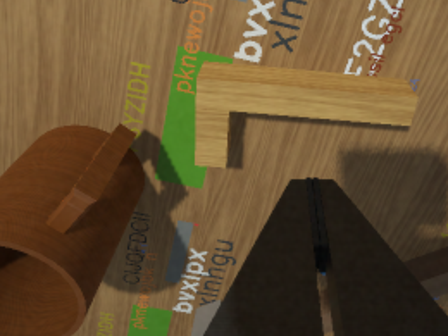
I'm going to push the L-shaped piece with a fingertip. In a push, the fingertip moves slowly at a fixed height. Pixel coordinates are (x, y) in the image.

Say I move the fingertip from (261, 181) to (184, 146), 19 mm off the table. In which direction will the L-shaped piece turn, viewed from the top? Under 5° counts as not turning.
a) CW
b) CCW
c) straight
a
